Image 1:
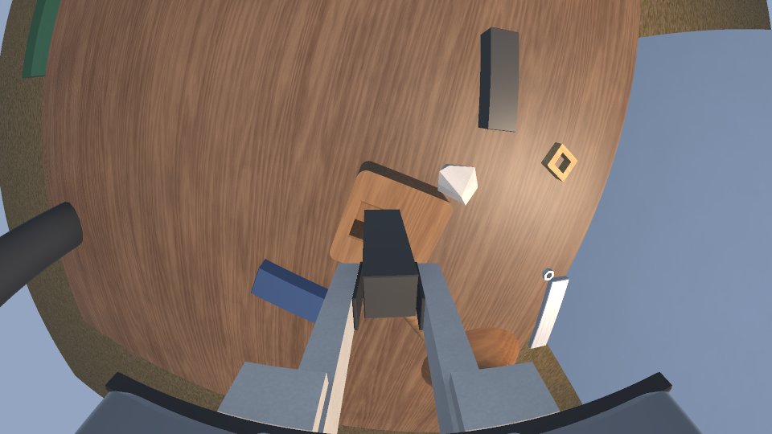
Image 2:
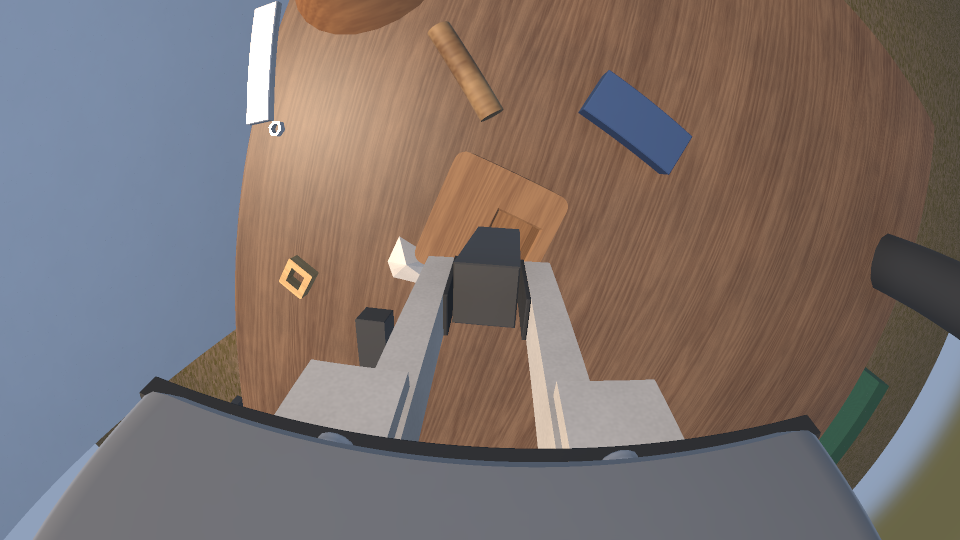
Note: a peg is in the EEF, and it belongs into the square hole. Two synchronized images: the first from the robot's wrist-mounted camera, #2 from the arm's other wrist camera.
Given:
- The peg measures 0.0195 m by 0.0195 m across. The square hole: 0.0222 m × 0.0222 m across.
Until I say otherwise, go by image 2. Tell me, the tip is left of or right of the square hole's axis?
Left
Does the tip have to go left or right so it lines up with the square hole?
Right
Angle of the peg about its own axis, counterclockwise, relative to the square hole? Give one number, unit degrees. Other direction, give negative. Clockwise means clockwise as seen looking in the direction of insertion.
22
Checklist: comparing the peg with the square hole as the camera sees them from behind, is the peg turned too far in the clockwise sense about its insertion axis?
No
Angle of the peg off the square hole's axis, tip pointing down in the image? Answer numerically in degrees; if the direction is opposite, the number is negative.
1
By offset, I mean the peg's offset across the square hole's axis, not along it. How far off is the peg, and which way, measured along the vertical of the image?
2.4 mm toward the bottom
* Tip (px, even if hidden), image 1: (381, 225)
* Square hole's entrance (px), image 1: (372, 225)
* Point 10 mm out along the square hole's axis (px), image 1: (371, 232)
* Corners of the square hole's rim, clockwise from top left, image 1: (361, 202), (396, 215), (382, 247), (348, 235)
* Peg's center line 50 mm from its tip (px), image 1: (387, 273)
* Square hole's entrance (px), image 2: (509, 240)
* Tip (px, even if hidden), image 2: (497, 247)
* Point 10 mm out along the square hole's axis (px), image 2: (510, 245)
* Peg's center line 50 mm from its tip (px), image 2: (489, 279)
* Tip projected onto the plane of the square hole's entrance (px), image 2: (498, 244)
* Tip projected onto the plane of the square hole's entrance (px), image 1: (381, 221)
